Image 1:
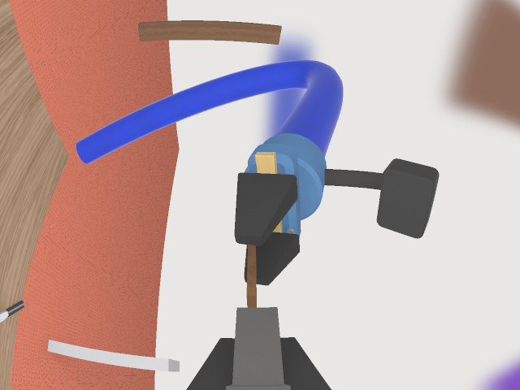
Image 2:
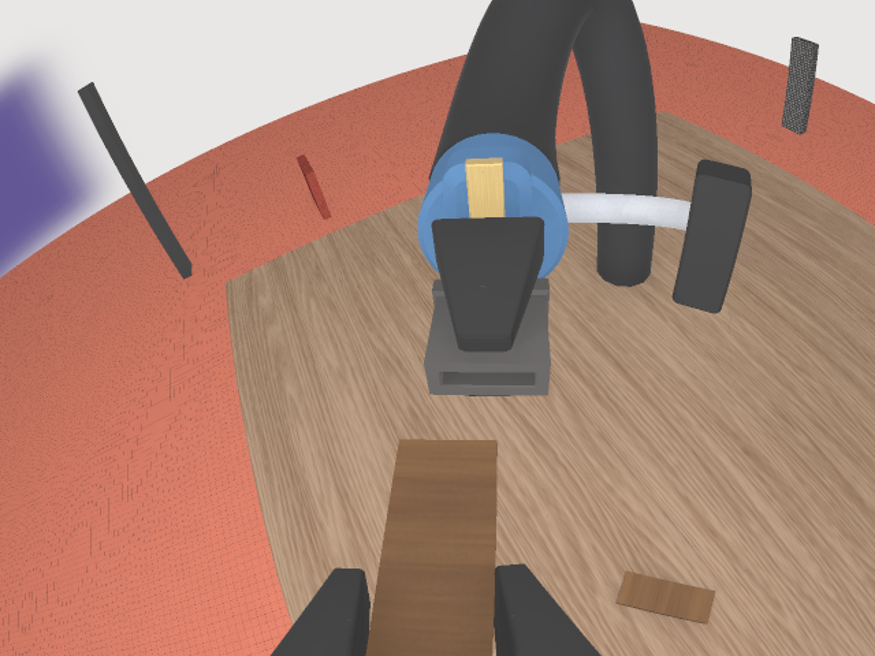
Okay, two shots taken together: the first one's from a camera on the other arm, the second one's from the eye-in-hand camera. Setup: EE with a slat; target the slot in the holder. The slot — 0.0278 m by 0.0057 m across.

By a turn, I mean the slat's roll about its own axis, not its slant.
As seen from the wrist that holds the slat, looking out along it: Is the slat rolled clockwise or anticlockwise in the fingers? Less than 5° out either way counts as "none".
Anticlockwise

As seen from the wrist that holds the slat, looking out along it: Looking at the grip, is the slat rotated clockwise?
No

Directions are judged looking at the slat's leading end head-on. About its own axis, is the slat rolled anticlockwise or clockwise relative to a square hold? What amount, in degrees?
6° clockwise
